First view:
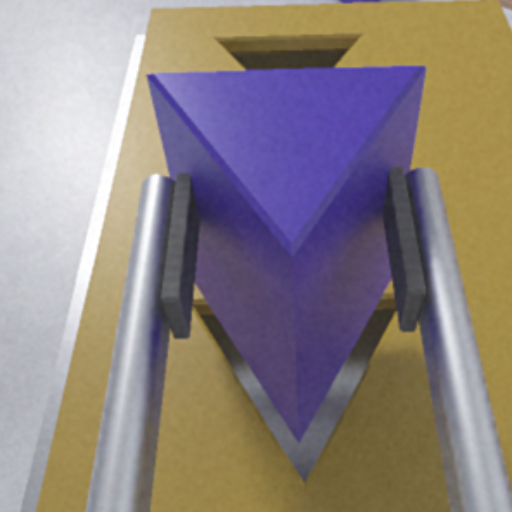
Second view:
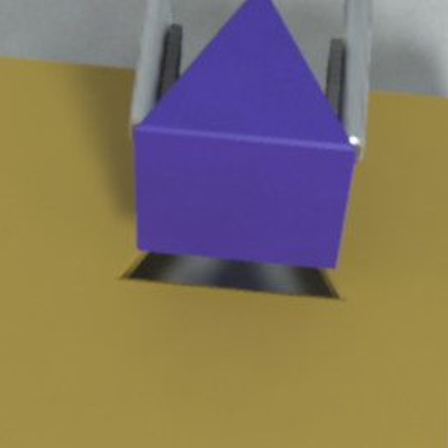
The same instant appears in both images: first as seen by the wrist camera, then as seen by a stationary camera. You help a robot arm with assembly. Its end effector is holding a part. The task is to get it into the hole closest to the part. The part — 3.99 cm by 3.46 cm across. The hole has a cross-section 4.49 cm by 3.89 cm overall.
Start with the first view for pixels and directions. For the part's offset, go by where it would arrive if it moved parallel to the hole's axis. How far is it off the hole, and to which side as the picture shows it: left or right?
0.7 mm to the left
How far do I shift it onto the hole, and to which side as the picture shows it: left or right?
0.7 mm to the right
